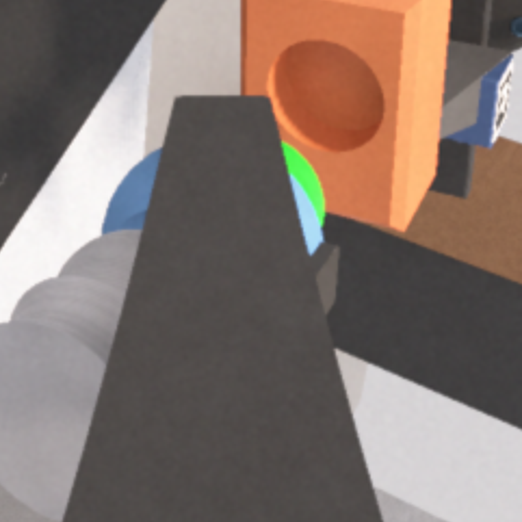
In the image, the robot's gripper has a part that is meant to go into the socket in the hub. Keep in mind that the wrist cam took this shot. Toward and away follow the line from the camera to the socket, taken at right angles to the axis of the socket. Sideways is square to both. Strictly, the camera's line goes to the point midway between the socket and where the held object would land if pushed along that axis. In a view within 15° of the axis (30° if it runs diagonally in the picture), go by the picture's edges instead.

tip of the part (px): [263, 193]
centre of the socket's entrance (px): [324, 96]
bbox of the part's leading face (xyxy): [206, 134, 323, 250]
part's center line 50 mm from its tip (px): [81, 390]
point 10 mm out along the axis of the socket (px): [302, 124]
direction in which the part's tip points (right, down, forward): [0.42, -0.28, 0.86]
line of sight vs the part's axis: 35°
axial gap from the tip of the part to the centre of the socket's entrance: 23.3 mm
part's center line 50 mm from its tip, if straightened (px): [82, 422]
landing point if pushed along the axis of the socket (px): [319, 122]
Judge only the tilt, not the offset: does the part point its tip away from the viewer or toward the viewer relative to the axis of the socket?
away
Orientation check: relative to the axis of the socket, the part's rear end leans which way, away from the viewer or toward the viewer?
toward
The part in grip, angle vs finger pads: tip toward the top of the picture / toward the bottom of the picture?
down
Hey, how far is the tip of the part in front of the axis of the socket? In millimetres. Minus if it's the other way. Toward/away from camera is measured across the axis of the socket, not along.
-4.7
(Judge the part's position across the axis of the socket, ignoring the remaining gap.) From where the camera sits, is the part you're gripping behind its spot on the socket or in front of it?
Behind
